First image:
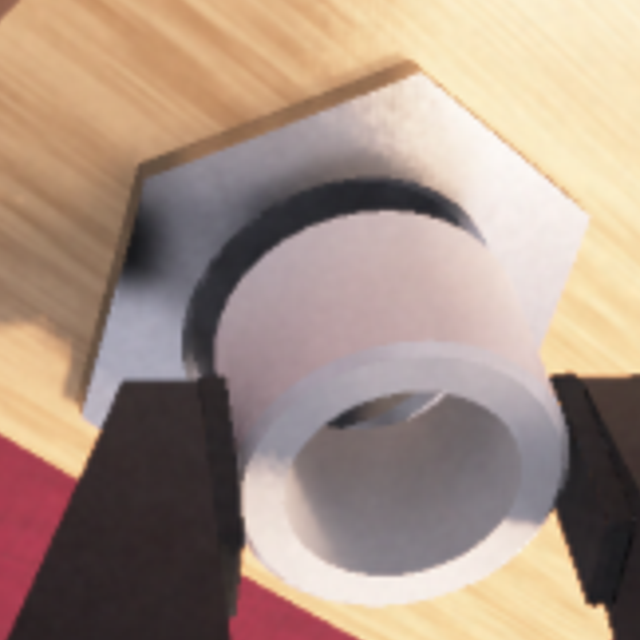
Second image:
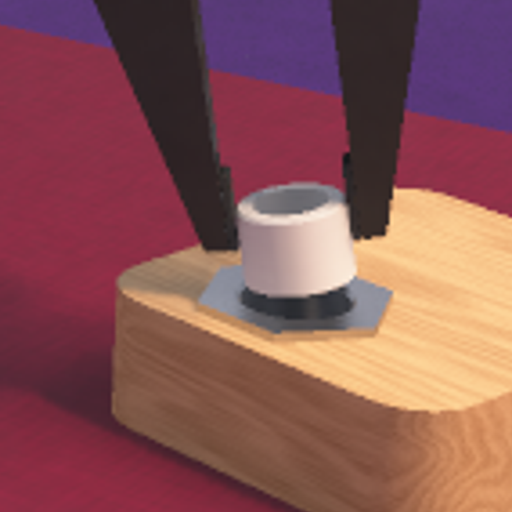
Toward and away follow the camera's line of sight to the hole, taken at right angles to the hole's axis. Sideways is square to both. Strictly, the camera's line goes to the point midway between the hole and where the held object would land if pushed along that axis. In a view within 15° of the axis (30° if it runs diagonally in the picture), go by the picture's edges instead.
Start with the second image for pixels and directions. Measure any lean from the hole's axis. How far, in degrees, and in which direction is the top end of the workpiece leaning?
10° to the left
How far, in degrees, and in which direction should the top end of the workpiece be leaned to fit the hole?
10° to the right
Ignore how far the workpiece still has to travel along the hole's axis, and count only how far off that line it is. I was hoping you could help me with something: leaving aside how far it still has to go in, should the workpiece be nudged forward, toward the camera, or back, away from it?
forward
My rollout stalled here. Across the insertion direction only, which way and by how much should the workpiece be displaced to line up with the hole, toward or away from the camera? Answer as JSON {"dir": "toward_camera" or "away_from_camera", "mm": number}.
{"dir": "toward_camera", "mm": 0.7}
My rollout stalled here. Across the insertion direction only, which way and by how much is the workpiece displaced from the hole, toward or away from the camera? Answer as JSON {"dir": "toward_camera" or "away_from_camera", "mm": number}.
{"dir": "away_from_camera", "mm": 0.7}
